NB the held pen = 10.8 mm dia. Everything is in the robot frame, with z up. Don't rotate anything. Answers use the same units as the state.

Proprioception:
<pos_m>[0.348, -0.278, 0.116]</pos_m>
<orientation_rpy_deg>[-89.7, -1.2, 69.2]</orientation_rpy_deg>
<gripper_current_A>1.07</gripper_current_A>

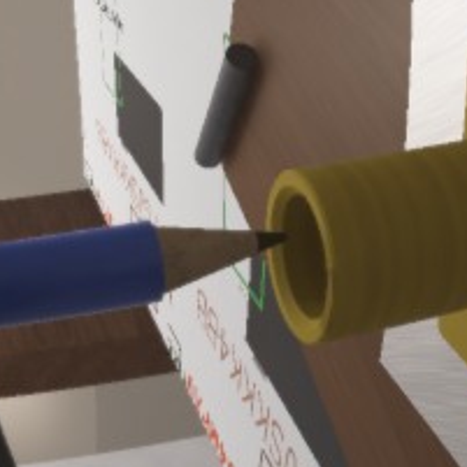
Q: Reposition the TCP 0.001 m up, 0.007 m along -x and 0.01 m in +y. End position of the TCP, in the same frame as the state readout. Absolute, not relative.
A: [0.341, -0.268, 0.117]
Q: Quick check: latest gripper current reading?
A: 1.07 A
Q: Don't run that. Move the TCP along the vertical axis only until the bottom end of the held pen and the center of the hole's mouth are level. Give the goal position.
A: [0.348, -0.278, 0.114]
